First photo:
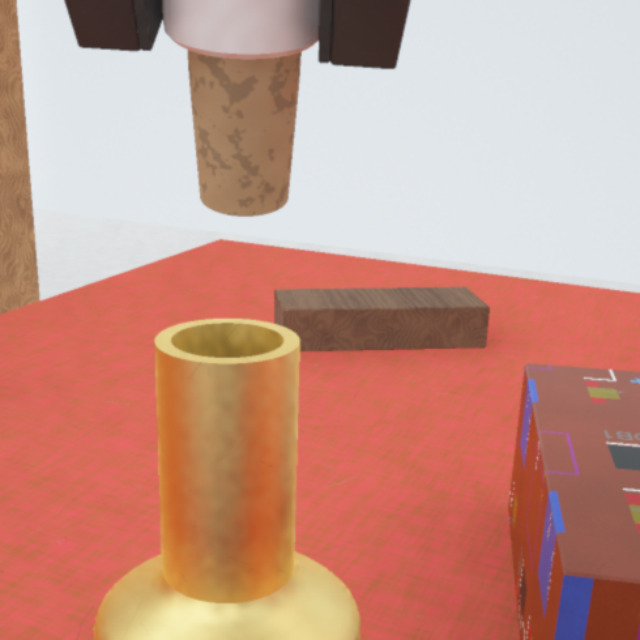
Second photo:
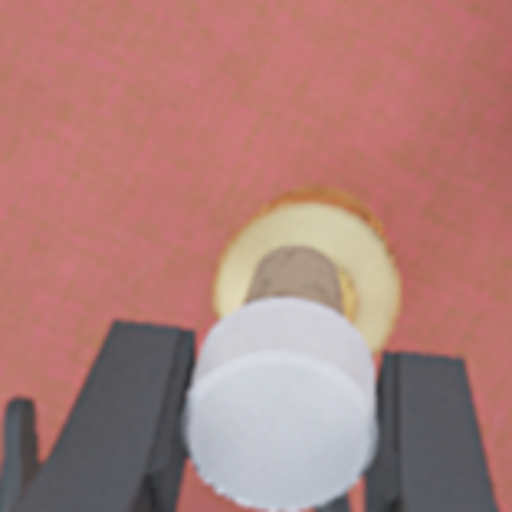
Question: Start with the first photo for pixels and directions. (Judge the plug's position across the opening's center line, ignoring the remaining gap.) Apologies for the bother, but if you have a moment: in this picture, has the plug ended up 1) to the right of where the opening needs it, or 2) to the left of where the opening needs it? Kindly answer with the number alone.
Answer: 1

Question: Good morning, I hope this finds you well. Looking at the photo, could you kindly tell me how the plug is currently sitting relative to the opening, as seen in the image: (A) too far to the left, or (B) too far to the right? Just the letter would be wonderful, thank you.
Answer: B

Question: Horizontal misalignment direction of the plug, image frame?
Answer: right

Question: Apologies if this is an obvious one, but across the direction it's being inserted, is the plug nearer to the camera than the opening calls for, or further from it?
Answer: further

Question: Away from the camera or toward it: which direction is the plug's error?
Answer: Away from the camera.

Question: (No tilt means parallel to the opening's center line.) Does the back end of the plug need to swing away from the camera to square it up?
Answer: Yes

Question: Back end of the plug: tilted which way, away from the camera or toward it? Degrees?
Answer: Toward the camera, 17°
